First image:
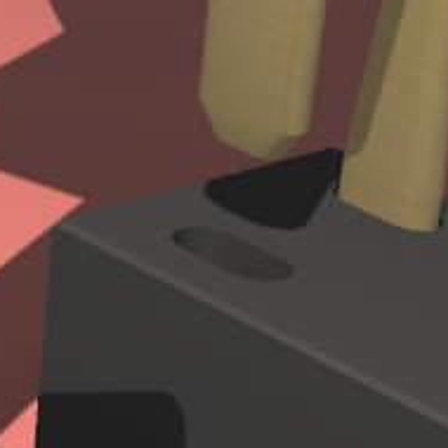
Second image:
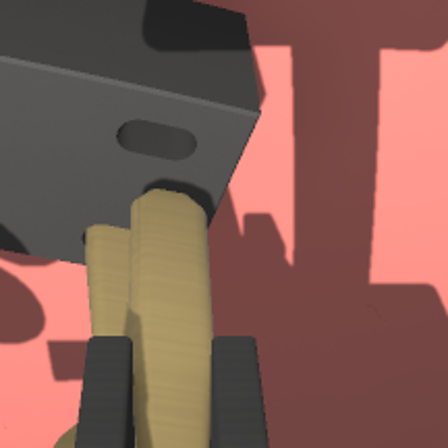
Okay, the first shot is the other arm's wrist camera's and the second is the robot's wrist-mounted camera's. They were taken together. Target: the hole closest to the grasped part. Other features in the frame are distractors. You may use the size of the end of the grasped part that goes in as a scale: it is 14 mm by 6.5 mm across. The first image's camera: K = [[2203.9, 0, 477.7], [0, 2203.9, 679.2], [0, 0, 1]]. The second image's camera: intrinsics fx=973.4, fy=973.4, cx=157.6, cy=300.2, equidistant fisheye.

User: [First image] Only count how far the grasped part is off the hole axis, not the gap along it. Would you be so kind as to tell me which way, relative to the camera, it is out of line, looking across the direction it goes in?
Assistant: Away from the camera
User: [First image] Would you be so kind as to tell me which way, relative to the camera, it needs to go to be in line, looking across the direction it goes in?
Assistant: Toward the camera
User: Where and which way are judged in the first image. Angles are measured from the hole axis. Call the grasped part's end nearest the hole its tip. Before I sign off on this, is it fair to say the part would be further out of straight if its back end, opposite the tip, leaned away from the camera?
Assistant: No
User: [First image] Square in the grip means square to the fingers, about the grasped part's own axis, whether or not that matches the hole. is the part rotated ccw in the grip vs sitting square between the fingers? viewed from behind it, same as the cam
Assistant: no
